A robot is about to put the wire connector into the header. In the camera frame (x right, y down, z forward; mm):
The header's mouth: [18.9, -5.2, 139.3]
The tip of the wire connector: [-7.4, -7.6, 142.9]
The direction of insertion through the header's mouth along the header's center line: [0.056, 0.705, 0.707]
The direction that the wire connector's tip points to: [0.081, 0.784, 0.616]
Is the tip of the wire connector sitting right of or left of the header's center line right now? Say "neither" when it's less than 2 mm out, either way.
Left
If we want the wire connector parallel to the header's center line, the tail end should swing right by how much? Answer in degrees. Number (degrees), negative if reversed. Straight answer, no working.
1
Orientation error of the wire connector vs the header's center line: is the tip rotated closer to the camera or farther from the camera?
Closer
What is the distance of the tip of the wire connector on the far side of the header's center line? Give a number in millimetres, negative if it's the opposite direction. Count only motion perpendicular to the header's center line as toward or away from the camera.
4
